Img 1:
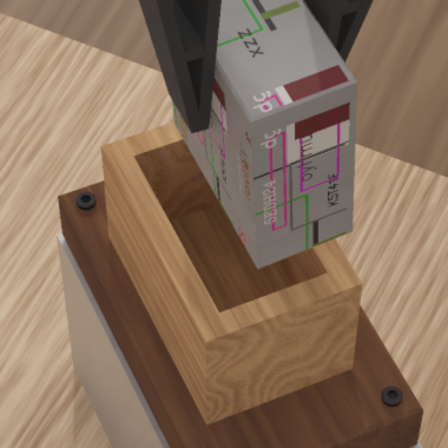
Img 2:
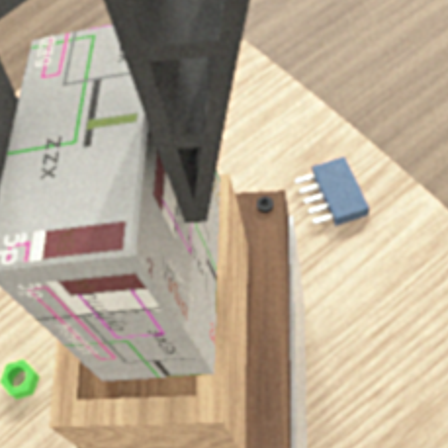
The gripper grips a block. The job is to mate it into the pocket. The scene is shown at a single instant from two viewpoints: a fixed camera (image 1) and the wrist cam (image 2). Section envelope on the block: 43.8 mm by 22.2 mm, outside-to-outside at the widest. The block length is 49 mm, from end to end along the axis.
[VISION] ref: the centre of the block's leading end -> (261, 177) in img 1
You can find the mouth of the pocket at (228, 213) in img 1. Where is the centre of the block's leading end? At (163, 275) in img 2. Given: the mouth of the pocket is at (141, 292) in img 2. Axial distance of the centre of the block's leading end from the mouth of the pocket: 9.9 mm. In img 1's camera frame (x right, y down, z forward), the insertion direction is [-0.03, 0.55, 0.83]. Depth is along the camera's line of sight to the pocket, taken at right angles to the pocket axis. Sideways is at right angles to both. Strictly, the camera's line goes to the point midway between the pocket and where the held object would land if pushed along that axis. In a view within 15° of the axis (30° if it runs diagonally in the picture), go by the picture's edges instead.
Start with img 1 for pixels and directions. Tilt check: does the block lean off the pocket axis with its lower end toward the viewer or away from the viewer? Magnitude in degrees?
1 degree away
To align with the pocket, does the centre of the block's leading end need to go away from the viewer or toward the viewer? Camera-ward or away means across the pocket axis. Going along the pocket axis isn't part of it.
Toward
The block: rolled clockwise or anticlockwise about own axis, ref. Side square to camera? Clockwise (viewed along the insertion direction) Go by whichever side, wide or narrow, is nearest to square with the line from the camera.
Anticlockwise
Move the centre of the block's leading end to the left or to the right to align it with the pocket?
Left
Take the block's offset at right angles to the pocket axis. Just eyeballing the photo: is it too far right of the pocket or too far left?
It's too far right.
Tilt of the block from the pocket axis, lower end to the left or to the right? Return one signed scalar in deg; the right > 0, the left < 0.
3
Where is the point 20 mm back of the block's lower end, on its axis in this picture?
(259, 118)
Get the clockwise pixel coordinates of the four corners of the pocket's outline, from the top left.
(133, 155), (236, 120), (327, 272), (219, 312)
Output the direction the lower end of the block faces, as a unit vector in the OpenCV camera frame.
[0.02, 0.53, 0.85]
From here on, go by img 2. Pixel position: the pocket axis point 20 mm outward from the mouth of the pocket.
(115, 248)
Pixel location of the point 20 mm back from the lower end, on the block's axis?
(133, 225)
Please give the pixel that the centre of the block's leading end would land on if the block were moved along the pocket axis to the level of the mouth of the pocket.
(174, 295)
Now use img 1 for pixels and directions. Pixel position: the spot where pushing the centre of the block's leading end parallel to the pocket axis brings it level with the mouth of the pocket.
(260, 206)
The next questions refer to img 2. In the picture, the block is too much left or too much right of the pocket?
Too much right
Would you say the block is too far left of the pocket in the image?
No
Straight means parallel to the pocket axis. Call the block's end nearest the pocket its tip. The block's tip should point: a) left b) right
a
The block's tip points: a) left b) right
b
